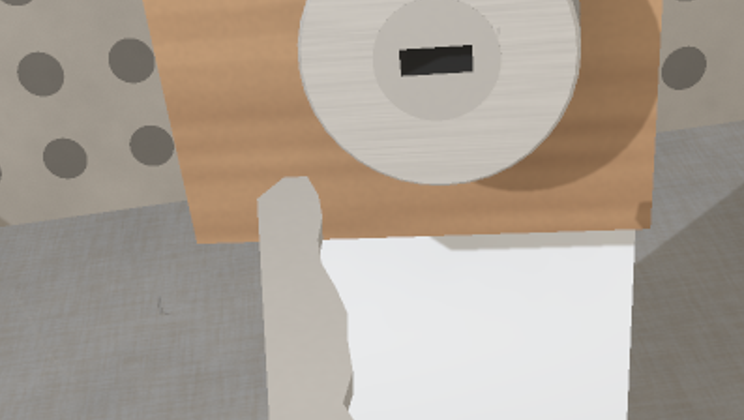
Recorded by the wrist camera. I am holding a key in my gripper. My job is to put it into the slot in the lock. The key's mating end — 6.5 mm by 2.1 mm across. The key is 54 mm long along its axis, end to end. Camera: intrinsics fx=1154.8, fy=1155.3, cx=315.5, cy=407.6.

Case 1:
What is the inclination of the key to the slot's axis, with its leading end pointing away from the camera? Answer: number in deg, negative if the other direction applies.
0
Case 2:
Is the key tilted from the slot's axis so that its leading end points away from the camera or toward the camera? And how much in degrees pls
0 degrees
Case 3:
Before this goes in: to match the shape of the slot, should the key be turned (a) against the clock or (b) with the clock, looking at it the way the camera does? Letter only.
a
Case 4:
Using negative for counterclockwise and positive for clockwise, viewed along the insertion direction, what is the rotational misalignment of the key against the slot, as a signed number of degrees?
+6°
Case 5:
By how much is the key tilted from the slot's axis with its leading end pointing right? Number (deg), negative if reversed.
-13
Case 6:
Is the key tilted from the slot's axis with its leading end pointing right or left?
left
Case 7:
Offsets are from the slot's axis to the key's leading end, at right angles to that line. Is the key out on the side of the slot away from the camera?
Yes
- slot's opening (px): (436, 60)
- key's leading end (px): (295, 188)
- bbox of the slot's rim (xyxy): [398, 44, 473, 76]
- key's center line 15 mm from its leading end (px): (306, 297)
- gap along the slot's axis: 24.2 mm
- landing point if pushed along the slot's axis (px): (338, 69)
